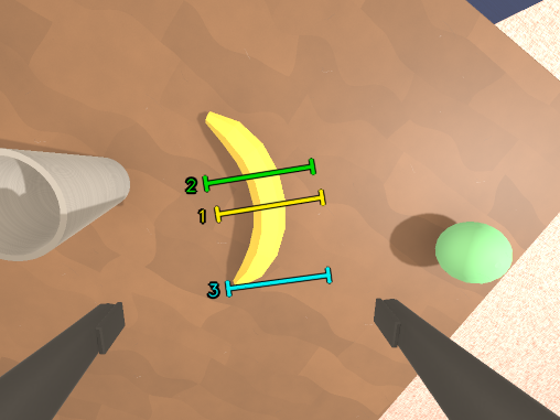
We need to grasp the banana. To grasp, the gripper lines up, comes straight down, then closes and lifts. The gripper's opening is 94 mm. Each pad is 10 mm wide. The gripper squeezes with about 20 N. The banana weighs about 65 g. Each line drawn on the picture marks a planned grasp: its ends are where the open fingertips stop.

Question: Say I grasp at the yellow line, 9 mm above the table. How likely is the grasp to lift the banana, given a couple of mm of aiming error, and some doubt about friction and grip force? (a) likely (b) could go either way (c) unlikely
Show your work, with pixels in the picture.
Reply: Open fingertips: (217, 214) and (322, 197)
Way in: clear.
The fingers overlap it by 16 mm from their tips.
Width at the pads: 28 mm
Once gripped, the pads press on it head-on.
Weight: about 65 g
Center of mass: (257, 203), 10 mm horizontally from the middle of where it's gripped
The pads can hold that.
Answer: a
